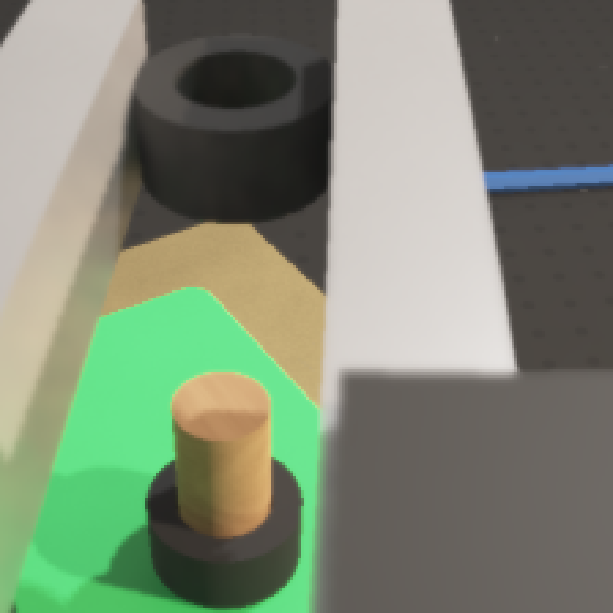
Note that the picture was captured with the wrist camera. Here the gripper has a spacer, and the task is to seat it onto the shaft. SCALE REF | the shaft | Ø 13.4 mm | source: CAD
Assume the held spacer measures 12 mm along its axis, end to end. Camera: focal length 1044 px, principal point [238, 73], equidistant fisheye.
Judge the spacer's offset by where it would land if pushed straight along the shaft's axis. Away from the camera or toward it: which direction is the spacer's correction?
Toward the camera.
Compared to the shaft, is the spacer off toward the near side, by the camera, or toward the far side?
Toward the far side, 5.1 mm.
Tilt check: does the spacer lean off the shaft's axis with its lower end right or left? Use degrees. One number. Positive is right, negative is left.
0.8
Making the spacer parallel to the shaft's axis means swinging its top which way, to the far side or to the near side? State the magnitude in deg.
far side, 1.4°
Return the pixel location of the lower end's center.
[237, 169]
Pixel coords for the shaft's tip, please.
[221, 405]
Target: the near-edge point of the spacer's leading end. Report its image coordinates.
[240, 226]
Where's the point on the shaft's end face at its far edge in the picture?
[220, 371]
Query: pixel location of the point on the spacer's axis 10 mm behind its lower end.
[235, 95]
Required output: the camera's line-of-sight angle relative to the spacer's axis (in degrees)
57.0°
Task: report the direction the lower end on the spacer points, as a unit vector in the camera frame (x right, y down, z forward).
[0.03, 0.88, 0.47]
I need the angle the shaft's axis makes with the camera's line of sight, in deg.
45.5°
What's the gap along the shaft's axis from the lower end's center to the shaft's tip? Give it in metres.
0.0339 m
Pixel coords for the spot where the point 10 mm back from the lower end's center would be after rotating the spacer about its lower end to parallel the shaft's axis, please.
[236, 94]
